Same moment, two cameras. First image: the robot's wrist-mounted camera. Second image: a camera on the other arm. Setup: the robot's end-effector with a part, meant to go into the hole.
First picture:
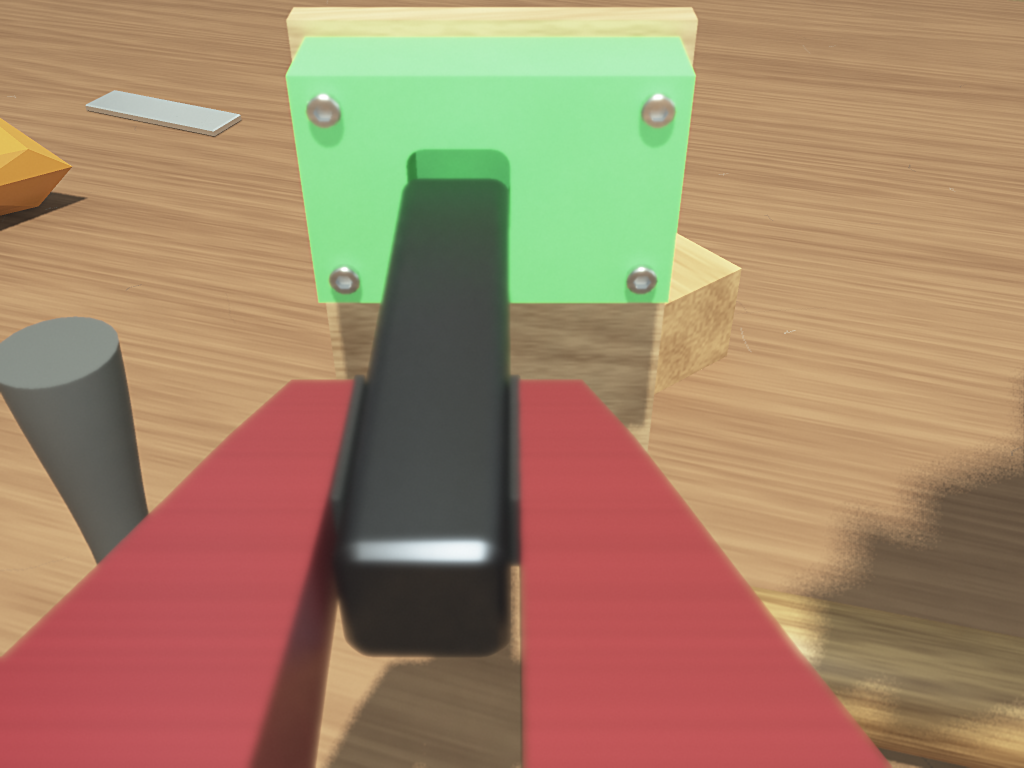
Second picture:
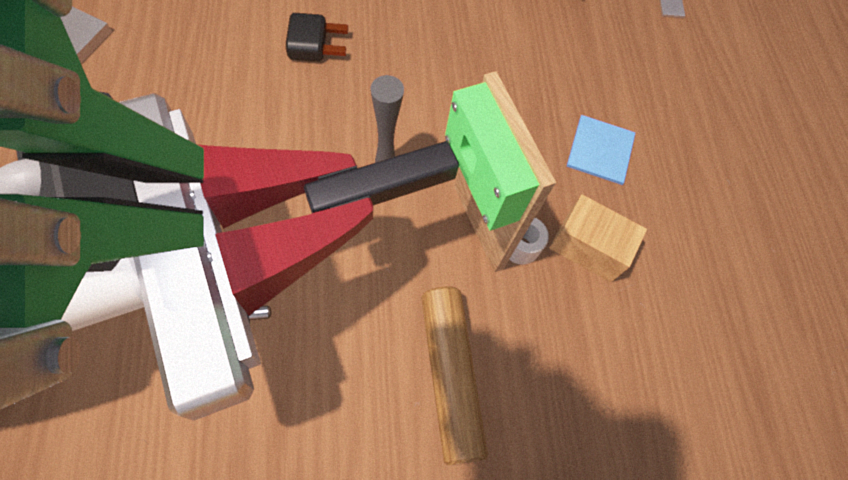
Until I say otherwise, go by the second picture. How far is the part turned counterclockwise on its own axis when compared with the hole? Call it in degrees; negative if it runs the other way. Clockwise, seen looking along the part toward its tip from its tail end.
0
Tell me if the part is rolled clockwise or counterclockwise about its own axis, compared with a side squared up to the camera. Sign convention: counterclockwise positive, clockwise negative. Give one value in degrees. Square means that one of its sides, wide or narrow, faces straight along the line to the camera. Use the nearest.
+27
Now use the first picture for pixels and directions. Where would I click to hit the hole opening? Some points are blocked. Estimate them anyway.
(459, 197)
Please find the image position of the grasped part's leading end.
(457, 223)
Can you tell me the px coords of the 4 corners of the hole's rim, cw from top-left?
(404, 149), (510, 149), (510, 241), (411, 241)
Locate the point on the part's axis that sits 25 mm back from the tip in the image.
(449, 307)
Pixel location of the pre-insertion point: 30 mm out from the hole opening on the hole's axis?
(451, 291)
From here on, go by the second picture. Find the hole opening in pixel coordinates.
(468, 154)
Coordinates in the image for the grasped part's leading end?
(452, 159)
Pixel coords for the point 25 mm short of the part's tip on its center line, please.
(409, 173)
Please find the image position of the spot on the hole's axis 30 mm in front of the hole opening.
(416, 170)
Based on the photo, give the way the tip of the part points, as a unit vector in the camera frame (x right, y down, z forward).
[0.92, -0.32, 0.21]
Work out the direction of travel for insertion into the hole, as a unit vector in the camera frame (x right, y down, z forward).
[0.92, -0.32, 0.21]
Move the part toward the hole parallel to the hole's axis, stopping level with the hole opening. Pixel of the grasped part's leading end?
(468, 154)
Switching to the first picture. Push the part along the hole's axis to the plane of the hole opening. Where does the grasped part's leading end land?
(459, 197)
